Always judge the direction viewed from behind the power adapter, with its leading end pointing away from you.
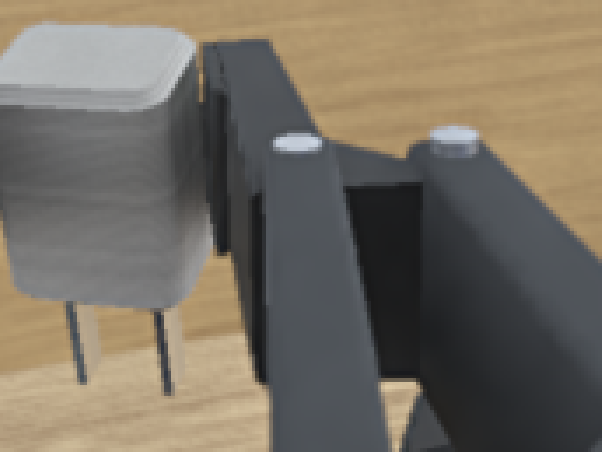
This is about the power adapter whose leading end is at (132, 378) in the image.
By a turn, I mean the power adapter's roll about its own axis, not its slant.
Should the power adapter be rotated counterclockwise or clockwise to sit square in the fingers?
counterclockwise
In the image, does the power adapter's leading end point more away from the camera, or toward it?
away
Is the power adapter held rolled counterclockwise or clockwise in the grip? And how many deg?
clockwise, 19°
